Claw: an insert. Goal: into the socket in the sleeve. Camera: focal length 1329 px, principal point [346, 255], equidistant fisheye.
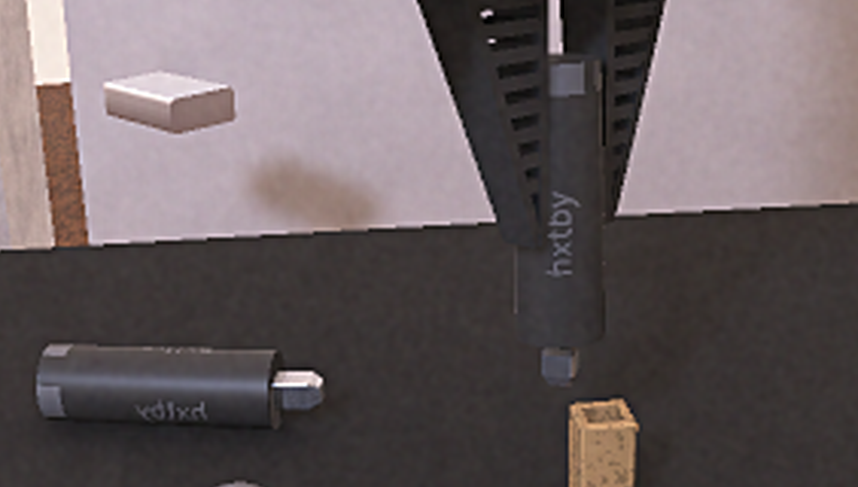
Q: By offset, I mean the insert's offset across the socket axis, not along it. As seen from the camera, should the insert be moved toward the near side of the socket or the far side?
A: near
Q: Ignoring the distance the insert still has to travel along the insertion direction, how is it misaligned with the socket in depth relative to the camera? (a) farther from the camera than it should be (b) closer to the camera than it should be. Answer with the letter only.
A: a
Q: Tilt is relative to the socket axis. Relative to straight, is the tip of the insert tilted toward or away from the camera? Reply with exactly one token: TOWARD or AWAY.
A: TOWARD
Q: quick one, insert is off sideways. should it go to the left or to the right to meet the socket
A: to the right
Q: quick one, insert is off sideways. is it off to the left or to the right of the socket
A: to the left
